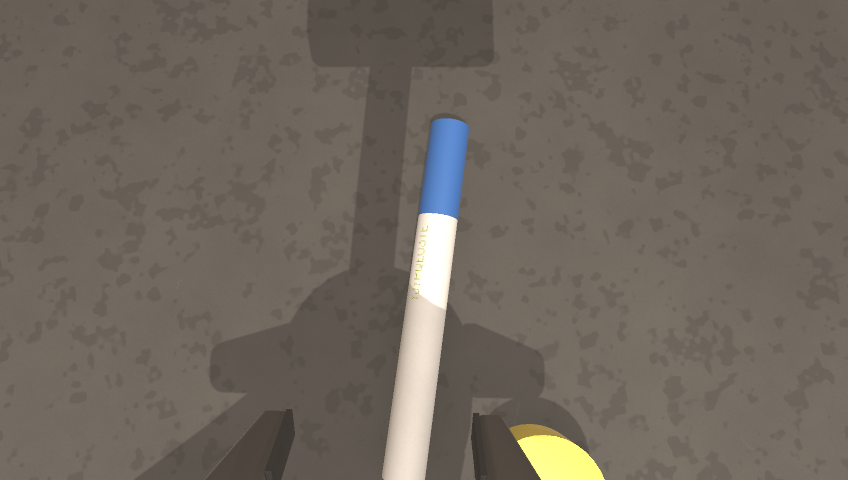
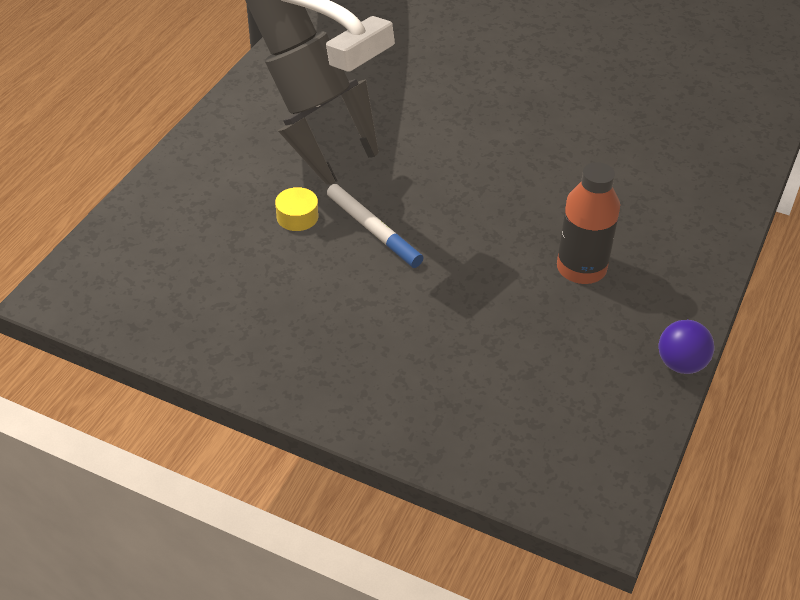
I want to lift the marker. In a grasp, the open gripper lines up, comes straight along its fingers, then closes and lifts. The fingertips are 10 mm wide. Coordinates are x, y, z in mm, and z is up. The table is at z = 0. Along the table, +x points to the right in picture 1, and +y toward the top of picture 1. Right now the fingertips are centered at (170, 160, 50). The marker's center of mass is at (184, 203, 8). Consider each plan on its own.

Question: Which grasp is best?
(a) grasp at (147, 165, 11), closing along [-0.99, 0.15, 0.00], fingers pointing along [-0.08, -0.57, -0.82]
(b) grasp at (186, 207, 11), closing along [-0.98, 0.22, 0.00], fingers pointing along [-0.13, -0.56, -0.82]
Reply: (b)

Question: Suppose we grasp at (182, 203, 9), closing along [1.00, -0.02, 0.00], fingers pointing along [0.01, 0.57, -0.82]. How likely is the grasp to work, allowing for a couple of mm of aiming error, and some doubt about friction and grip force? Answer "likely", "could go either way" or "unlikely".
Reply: likely

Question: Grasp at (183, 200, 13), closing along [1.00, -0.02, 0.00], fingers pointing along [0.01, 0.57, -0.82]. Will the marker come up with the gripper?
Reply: Yes.

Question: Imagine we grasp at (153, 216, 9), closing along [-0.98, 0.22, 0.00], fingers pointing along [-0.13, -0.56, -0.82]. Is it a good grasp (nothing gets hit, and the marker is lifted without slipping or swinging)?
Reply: No.

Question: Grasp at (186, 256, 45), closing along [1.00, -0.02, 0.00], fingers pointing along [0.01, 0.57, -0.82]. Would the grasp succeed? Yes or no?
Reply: No

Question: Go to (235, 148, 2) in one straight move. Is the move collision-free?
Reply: No

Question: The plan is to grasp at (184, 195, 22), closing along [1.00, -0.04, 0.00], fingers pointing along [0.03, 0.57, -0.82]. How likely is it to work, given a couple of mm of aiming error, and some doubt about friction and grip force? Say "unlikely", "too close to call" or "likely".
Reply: unlikely

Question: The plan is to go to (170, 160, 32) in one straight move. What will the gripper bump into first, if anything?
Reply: Nothing

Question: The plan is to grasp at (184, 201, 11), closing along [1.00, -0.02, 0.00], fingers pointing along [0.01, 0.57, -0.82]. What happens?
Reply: It's held firmly, and lifts cleanly.

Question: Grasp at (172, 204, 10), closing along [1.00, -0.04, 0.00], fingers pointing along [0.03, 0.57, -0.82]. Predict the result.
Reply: It's held firmly, and lifts cleanly.

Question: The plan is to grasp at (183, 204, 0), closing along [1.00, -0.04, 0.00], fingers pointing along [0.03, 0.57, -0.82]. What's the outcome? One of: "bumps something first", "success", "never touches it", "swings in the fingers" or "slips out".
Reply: bumps something first
